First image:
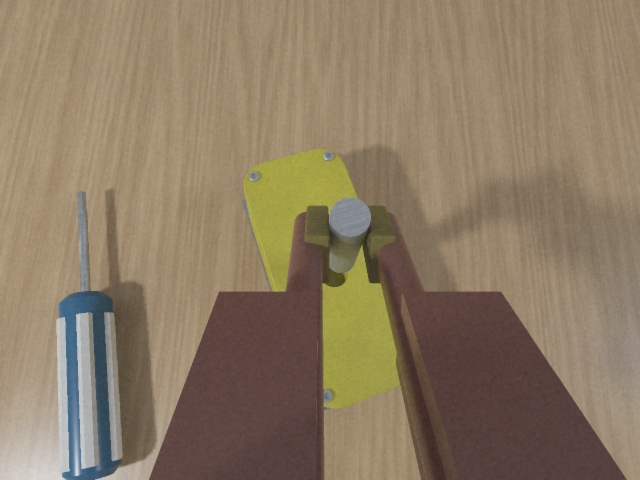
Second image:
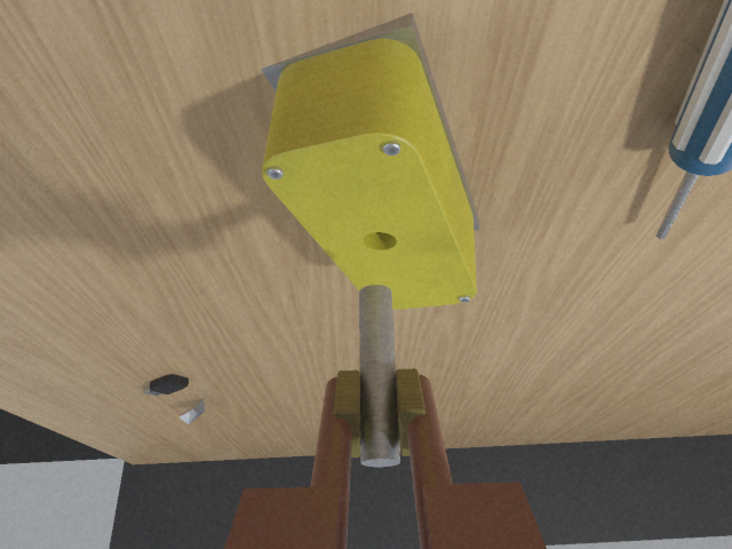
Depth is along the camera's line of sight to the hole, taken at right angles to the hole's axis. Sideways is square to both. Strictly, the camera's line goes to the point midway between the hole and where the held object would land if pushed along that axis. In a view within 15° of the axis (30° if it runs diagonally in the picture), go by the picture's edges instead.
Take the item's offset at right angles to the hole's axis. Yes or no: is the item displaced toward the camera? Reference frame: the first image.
No

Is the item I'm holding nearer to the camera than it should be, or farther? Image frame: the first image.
It's farther than it should be.

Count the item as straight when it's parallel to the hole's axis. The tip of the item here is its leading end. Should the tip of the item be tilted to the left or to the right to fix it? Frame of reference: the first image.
The tip should be tilted to the left.

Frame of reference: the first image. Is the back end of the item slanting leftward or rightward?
It slants leftward.

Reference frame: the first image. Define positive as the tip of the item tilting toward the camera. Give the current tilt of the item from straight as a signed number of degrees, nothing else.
-5
